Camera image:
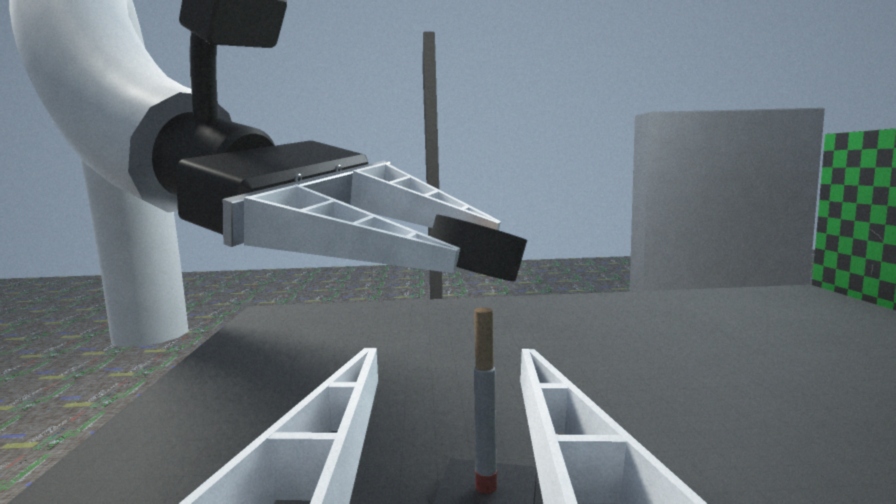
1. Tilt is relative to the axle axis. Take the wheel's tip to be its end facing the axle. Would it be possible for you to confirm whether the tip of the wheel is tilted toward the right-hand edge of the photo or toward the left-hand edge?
It is tilted toward the left-hand edge.
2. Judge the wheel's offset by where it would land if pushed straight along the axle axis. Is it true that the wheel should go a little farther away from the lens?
No
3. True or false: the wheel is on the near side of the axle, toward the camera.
False
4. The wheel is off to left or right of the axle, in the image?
Left
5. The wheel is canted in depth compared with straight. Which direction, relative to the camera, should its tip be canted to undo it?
Away from the camera
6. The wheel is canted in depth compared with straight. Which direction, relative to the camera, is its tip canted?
Toward the camera
